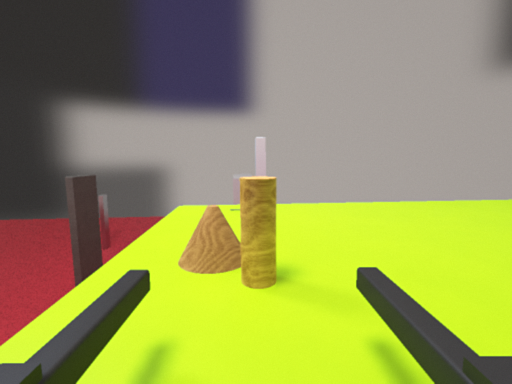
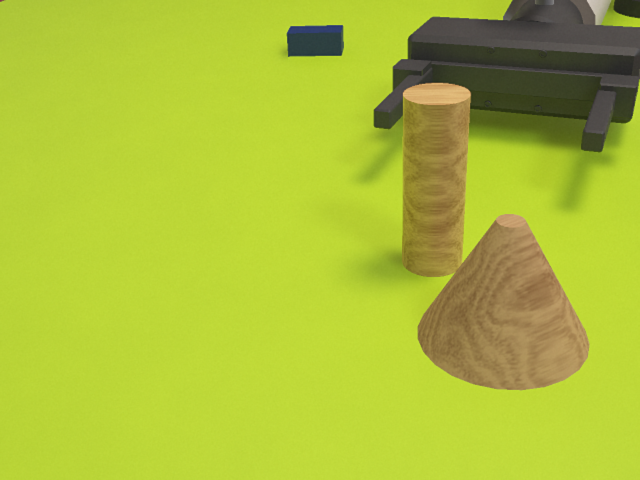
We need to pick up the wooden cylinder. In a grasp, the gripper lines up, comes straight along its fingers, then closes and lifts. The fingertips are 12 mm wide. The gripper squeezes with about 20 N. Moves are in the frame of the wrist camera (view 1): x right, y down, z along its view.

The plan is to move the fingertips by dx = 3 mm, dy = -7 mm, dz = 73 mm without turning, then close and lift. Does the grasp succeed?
No

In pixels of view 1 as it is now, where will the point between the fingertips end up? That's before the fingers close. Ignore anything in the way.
(258, 240)

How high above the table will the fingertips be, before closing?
40 mm

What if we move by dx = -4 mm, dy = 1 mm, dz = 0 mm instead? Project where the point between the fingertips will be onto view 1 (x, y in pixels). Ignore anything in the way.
(246, 279)

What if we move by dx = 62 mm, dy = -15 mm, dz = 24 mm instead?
(352, 242)

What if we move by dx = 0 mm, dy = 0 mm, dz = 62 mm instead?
(254, 251)

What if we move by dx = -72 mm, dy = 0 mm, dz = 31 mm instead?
(143, 262)

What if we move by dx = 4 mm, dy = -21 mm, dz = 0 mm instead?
(262, 239)

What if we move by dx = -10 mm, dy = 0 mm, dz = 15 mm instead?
(236, 269)
